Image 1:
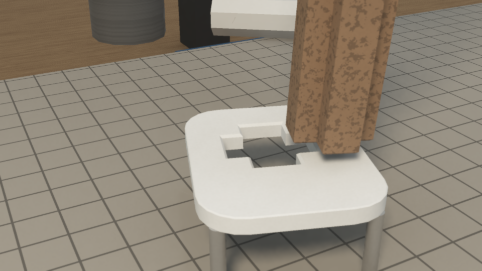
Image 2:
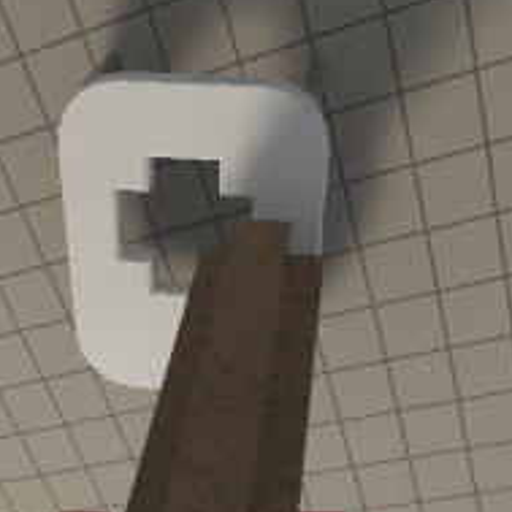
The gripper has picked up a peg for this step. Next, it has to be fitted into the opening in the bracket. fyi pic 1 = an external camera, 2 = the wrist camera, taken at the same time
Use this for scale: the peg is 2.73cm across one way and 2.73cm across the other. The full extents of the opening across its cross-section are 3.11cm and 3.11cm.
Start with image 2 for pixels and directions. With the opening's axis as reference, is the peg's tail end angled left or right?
right
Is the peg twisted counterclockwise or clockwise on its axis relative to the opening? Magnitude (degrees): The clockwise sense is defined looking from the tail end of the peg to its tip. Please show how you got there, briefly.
Across its tip, its midline runs from [205, 272] to [318, 278]
Matched to the opening, that would run from [205, 272] to [318, 278]
So it's rolled about 0°
Answer: 0 degrees
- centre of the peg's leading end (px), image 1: [328, 134]
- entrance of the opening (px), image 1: [268, 143]
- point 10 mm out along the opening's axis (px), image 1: [269, 117]
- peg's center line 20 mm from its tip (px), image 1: [335, 80]
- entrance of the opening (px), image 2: [183, 229]
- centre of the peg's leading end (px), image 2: [261, 275]
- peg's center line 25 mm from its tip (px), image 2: [250, 335]
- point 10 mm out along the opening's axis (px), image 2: [174, 247]
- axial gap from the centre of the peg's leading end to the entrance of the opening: 5.4 mm
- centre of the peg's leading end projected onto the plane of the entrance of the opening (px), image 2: [264, 265]
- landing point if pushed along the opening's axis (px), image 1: [327, 148]
